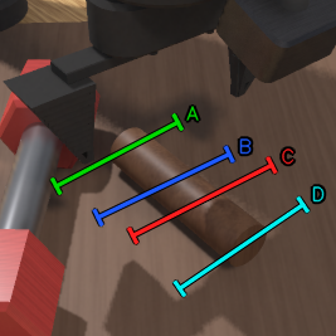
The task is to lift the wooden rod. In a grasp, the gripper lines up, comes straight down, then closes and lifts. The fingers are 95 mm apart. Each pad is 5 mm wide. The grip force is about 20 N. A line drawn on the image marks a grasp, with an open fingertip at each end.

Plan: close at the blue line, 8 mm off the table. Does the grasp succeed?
Yes
